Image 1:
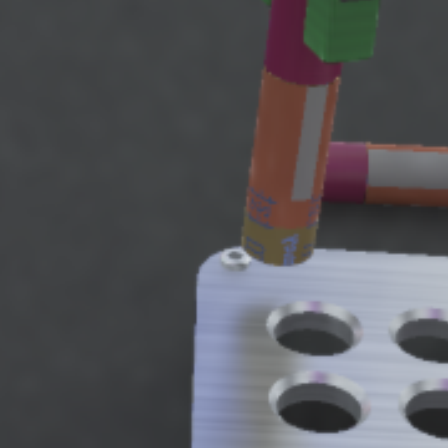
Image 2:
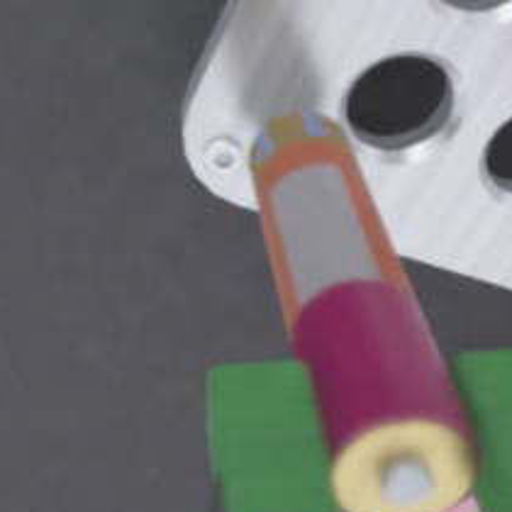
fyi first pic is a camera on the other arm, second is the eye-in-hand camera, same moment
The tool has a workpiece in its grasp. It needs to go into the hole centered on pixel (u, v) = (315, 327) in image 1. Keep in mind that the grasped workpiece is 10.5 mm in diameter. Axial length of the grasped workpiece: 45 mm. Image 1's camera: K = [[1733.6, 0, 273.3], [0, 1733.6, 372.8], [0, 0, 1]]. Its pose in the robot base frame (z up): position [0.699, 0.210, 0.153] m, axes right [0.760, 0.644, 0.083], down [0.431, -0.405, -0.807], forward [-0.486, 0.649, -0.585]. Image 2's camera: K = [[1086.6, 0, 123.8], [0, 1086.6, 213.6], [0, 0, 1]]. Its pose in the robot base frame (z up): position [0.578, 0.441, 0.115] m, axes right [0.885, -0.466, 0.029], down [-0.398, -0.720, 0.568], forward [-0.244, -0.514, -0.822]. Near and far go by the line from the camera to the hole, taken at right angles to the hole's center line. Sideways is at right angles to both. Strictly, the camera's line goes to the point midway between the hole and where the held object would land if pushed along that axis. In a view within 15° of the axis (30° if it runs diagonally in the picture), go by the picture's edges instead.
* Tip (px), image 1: [276, 249]
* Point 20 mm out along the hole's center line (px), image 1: [329, 206]
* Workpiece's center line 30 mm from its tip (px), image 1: [303, 58]
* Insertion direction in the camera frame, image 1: [-0.08, 0.81, 0.59]
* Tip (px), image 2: [298, 155]
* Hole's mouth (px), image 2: [402, 109]
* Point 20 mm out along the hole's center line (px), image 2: [455, 218]
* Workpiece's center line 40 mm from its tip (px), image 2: [390, 433]
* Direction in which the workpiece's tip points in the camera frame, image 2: [-0.03, -0.53, 0.84]
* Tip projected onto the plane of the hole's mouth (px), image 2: [289, 124]
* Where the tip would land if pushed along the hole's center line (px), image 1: [273, 284]

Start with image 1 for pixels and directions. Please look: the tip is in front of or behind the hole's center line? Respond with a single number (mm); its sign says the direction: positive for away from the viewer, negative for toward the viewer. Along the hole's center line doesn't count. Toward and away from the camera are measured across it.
10.0

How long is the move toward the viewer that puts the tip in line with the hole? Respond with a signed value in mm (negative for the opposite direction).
10.0

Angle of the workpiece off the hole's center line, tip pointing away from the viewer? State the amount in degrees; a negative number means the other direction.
-1.2

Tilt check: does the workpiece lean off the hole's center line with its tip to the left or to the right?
Left

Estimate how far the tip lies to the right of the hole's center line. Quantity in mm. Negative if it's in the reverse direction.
-6.7

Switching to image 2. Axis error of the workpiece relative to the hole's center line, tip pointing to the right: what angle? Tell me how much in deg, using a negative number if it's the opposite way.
-0.8

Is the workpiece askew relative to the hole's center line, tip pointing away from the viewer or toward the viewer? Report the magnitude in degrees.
Away, 2.2°

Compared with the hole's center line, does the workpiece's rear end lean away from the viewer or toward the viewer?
Toward

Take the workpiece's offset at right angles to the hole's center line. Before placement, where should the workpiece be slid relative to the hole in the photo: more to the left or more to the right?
It should be slid more to the right.

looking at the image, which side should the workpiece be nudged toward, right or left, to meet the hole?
right
